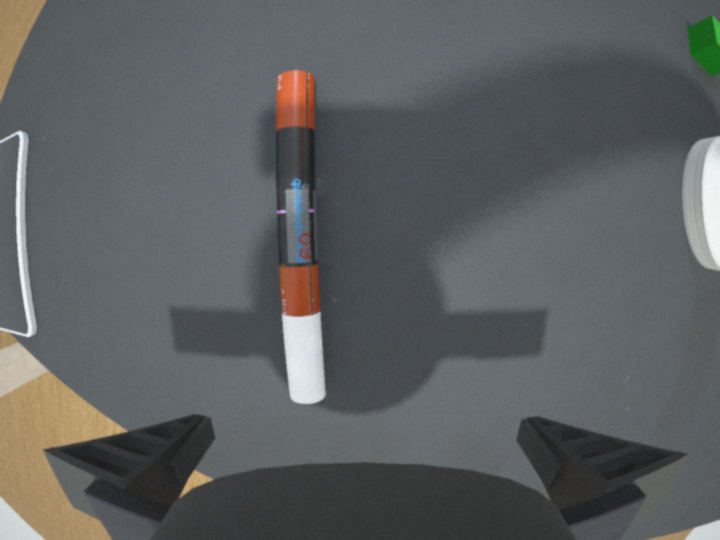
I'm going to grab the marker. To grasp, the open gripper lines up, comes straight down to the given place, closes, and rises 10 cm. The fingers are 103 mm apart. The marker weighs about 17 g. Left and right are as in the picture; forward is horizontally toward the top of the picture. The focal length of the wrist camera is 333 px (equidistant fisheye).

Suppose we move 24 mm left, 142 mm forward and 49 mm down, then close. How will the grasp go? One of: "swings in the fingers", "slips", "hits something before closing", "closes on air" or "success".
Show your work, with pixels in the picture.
Open fingertips: (205, 68) and (428, 55)
Their height above the table: 6 mm
Way in: clear.
Between the pads: nothing. They close 8 mm to the side of it.
Answer: closes on air

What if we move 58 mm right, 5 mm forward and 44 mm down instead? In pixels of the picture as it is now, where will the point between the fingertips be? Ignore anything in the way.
(495, 364)
